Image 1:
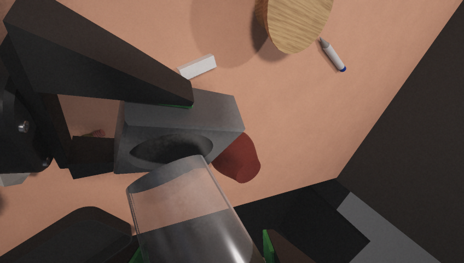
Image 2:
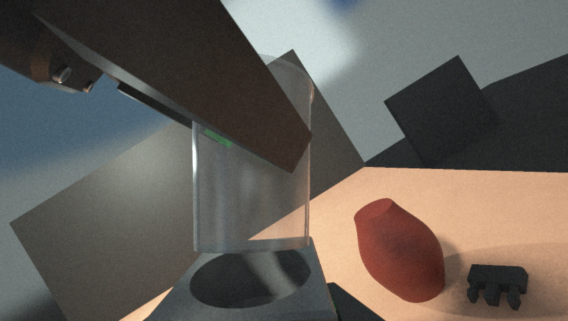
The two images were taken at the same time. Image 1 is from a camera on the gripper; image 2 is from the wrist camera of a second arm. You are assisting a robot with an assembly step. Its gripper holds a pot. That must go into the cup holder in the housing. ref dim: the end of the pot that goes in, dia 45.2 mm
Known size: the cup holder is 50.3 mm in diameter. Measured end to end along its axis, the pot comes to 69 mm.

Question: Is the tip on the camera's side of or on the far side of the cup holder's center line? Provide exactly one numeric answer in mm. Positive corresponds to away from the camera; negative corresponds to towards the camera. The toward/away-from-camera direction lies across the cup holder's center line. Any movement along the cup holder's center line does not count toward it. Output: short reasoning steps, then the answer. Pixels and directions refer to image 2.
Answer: Image 2: tip at [253, 246], cup holder at [252, 269]
Image 1: tip at [167, 173], cup holder at [173, 154]
Let g be the gap along the axis, d the offset away from image 2's camera, and s the offset to the right in image 2
s ≈ 1.0 mm
In image 2 it looks 8.5 mm out along the axis: 0.9 g + 0.44 d = 8.5
In image 1 it looks -4.8 mm across the axis (right is positive): 0.99 d - 0.17 s = -4.8
Solving: g = 11.7 mm, d = -4.7 mm
=> -4.7

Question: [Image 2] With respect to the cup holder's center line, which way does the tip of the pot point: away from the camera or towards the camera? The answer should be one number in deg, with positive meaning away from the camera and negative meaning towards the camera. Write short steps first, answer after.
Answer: If it were straight, the pot would be seen about 69° from end-on
It's seen about 85° from end-on
Its tail end leans 85 - 69 = 16° away from the camera, so its tip points towards the camera
=> -16

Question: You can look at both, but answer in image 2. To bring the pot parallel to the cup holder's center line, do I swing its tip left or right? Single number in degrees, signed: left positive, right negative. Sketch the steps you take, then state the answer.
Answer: Tip at [253, 246]
30 mm back along its center line: [253, 173]
If it were straight, that would be at [247, 172]
The difference has a component of 6.2 px right
At about 2.39 px/mm, that's 6.2 / 2.39 = 2.6 mm
Its tail end leans asin(2.6 / 30) = 5° that way, so its tip points left
=> -5

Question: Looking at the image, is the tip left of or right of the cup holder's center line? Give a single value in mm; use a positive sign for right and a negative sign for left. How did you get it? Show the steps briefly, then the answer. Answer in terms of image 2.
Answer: Tip at [253, 246], cup holder at [252, 269]
Gap along the axis ≈ 11.7 mm
Pushed straight in, it lands at [255, 274]
Its miss has a component of 2.5 px right
Scale that way ≈ 2.43 px/mm
Offset = 2.5 / 2.43 = 1.0 mm
=> 1.0
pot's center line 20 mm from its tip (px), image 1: [181, 205]
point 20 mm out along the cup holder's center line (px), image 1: [178, 185]
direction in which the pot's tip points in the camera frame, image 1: [-0.47, -0.85, 0.24]
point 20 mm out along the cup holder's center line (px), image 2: [249, 222]
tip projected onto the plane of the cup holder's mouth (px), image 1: [165, 155]
